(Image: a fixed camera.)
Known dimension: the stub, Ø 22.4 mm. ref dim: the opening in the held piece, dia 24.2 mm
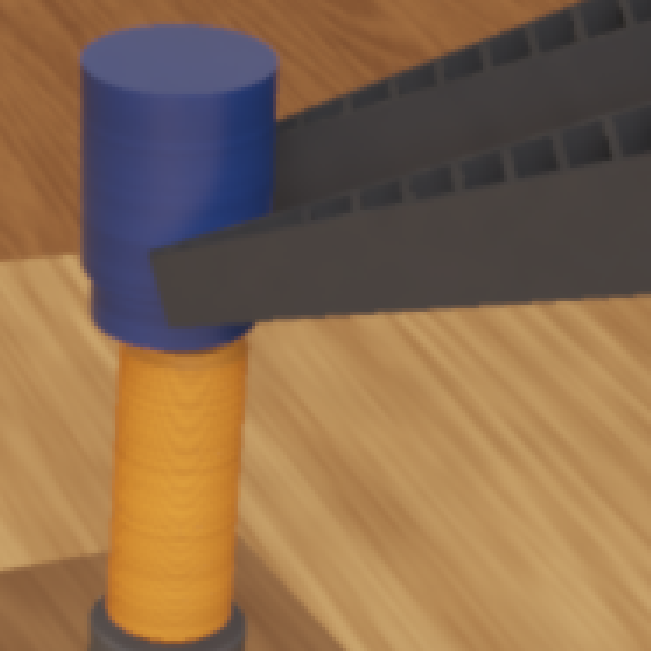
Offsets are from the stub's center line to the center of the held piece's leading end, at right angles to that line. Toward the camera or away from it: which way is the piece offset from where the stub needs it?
Toward

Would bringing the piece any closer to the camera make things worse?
Yes

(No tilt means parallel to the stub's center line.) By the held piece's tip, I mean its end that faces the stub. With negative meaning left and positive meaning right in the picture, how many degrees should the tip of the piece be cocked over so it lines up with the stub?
-2°

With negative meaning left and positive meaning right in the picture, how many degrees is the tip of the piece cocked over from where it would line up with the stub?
2°

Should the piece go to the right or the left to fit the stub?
It should go to the right.

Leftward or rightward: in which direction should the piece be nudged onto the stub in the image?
Rightward

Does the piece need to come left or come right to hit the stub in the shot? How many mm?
Right, 1.9 mm
